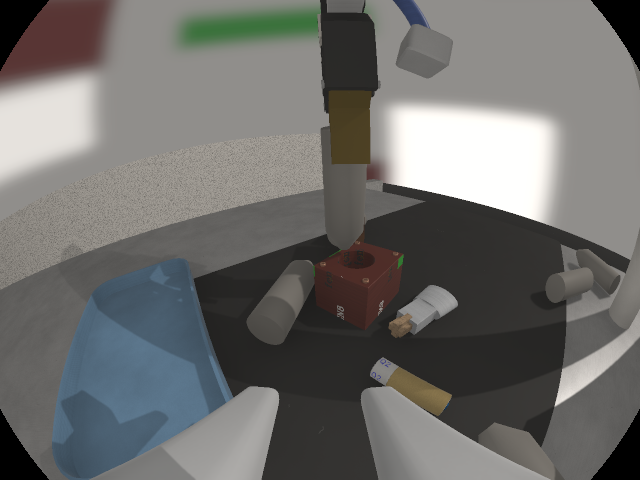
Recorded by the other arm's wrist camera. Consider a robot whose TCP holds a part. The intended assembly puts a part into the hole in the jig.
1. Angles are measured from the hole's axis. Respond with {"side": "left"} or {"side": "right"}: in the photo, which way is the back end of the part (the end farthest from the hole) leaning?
{"side": "right"}

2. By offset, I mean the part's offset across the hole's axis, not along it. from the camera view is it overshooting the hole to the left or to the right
to the left

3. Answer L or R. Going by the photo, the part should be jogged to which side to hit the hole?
R

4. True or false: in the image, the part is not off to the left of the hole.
False

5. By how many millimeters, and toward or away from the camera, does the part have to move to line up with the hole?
9.8 mm toward the camera.

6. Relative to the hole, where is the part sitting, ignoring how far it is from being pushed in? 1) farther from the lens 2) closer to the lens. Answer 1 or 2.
1

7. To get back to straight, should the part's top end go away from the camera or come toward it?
Away

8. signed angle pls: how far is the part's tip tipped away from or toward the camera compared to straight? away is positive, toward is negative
+13°
